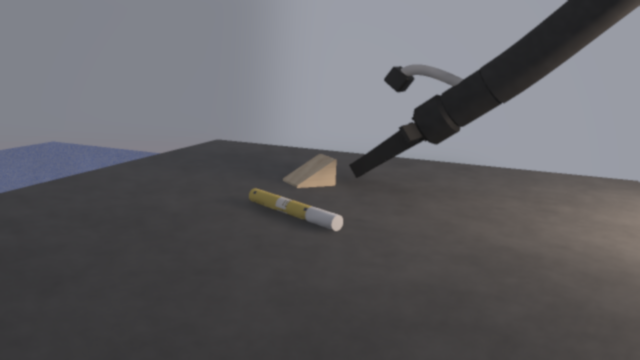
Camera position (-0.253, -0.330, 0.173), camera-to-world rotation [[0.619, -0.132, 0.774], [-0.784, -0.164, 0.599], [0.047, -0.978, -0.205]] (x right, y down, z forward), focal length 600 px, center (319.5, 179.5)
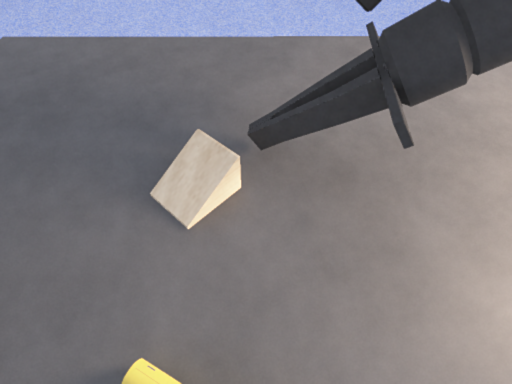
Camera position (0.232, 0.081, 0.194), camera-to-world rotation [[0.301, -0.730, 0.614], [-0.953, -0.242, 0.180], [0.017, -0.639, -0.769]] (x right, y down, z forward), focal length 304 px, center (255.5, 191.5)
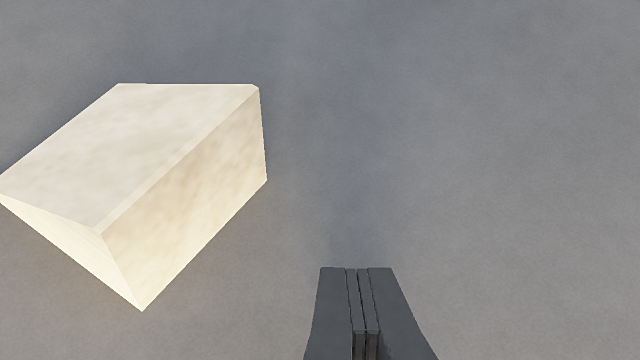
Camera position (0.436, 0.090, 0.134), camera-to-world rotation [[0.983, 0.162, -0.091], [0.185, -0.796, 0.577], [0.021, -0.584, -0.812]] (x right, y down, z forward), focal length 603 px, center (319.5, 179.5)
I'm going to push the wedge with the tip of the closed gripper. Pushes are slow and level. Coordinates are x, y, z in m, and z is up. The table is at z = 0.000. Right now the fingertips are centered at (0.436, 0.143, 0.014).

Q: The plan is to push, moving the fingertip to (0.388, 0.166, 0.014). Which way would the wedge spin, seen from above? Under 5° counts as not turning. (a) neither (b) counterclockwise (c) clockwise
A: a
